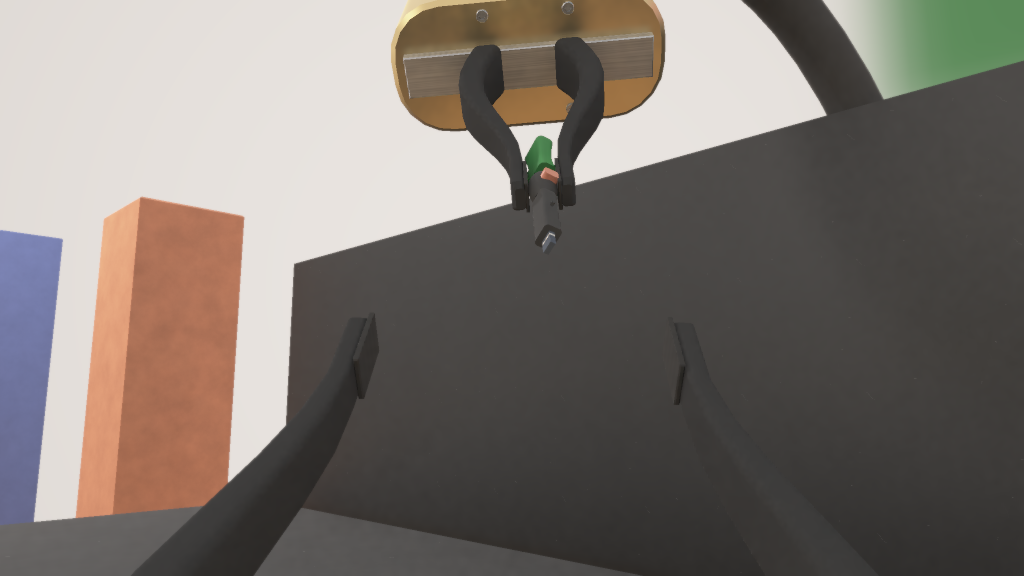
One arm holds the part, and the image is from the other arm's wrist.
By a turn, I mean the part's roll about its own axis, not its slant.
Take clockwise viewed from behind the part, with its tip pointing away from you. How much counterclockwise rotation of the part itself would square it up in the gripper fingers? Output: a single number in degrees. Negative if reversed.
-32.0

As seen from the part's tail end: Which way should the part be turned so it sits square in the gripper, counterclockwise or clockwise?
Clockwise

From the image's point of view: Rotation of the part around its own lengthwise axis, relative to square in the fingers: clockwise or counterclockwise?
Clockwise

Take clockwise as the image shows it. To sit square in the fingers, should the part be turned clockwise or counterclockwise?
Counterclockwise
